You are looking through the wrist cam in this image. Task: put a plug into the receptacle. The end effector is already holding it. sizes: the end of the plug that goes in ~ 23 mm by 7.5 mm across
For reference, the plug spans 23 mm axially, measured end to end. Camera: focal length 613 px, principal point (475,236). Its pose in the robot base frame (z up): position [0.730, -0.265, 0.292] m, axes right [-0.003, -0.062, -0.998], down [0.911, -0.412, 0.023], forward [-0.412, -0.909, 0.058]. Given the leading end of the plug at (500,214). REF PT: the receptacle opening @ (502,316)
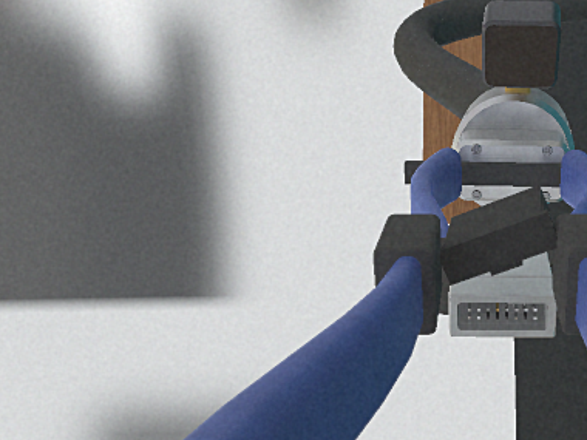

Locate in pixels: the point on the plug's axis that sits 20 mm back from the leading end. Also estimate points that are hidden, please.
(498,244)
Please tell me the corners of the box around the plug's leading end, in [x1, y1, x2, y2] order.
[450, 184, 550, 244]
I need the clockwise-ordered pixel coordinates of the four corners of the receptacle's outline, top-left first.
(457,302), (548,303), (547,330), (457,330)
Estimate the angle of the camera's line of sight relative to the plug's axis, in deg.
18.0°
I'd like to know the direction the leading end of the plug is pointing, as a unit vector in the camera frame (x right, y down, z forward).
[0.06, -0.34, 0.94]
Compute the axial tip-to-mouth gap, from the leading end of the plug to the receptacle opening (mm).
3.1 mm
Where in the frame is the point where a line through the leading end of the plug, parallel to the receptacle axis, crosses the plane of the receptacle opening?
(499,210)
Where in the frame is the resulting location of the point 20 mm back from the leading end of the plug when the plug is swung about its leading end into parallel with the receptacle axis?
(501,247)
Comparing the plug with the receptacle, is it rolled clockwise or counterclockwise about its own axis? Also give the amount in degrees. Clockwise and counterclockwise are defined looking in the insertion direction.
counterclockwise, 22.0°
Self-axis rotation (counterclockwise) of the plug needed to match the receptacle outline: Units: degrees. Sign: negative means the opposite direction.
-22.0
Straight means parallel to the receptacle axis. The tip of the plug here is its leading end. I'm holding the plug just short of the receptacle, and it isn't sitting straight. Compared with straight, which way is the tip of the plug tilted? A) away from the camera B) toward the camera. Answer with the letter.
A
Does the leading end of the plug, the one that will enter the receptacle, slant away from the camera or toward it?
away
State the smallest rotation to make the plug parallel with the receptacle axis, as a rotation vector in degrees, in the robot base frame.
[-1, 1, -2]
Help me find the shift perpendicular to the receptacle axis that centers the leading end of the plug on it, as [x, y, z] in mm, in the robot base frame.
[20.5, -21.5, 0.2]
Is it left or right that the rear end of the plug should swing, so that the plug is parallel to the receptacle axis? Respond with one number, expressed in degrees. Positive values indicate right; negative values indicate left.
2.0
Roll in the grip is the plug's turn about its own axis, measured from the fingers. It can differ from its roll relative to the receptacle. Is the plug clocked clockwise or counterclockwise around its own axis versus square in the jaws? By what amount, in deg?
counterclockwise, 21.9°
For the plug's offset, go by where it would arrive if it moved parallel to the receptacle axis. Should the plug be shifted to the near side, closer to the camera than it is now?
No
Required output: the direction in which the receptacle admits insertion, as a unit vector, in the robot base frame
[-0.72, -0.69, 0.03]
